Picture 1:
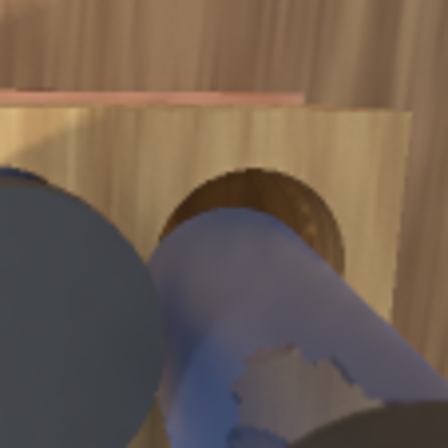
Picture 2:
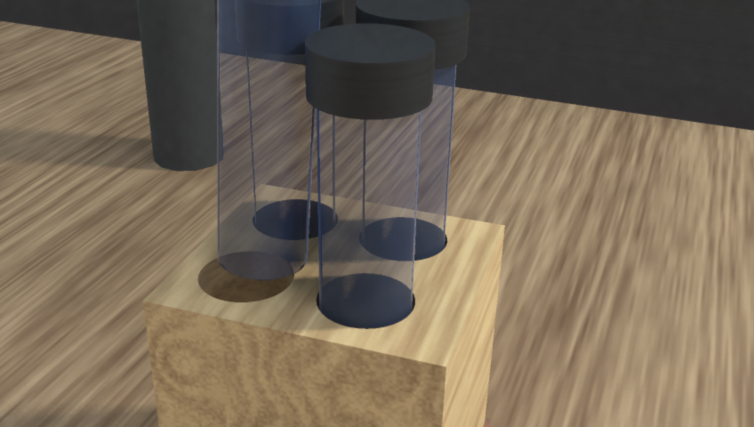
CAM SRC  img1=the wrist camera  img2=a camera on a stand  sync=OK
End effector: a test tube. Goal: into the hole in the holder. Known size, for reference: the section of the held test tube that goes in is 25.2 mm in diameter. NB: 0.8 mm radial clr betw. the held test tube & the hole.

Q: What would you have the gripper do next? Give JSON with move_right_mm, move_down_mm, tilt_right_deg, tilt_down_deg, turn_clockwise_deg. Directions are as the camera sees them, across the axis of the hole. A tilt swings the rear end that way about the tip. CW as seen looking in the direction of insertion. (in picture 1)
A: {"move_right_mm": 3.3, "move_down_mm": -3.9, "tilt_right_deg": 3, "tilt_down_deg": -3, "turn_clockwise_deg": 0}

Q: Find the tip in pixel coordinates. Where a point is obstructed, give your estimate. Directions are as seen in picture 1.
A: (227, 300)

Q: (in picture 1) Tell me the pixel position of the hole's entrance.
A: (248, 268)

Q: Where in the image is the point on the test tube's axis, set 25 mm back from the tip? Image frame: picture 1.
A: (249, 338)

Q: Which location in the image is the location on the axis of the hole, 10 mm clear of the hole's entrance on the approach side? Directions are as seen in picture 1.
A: (261, 277)

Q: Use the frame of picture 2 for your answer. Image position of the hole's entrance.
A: (246, 275)

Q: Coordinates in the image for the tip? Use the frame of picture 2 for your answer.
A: (262, 259)

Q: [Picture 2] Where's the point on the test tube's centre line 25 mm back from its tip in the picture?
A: (264, 178)

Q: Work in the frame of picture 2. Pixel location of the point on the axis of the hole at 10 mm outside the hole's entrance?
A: (244, 244)

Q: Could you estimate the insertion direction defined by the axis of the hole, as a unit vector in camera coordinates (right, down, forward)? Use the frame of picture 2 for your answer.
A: [-0.02, 0.88, 0.48]

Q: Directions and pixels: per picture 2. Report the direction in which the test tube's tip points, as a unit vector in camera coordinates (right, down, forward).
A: [-0.08, 0.89, 0.45]

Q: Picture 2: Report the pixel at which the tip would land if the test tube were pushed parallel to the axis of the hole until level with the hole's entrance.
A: (263, 270)

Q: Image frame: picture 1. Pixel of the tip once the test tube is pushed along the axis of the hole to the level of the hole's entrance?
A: (223, 297)
